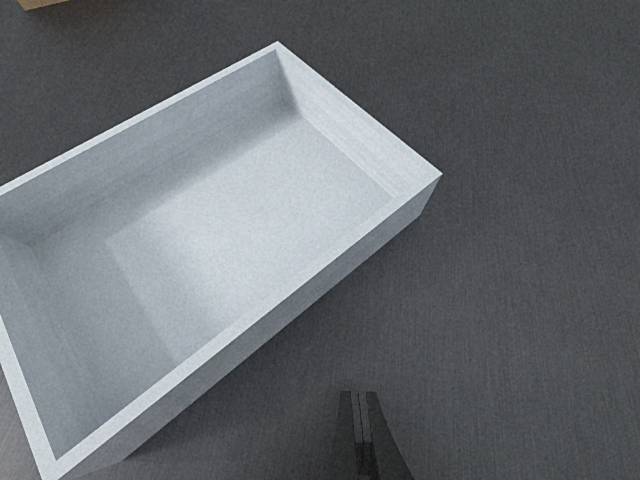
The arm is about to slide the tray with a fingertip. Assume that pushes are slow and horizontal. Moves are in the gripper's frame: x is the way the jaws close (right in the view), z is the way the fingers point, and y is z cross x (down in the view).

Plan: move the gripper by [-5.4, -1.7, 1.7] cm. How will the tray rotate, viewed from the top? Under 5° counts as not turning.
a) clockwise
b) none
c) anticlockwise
a
